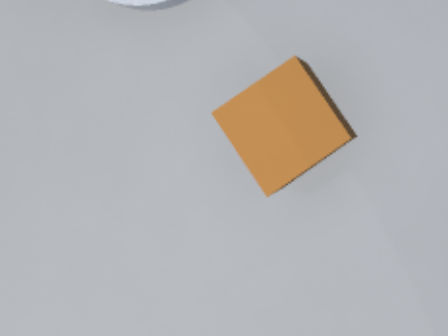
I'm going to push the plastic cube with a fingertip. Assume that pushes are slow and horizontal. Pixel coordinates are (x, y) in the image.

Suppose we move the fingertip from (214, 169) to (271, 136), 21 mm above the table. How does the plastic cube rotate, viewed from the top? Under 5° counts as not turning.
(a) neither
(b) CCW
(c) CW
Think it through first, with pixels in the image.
In the image, it goes mostly right.
The center of mass is at (288, 125).
The push's line passes through the center of mass.
Pushing right, through the center of mass, slides it with almost no turn.
Answer: a
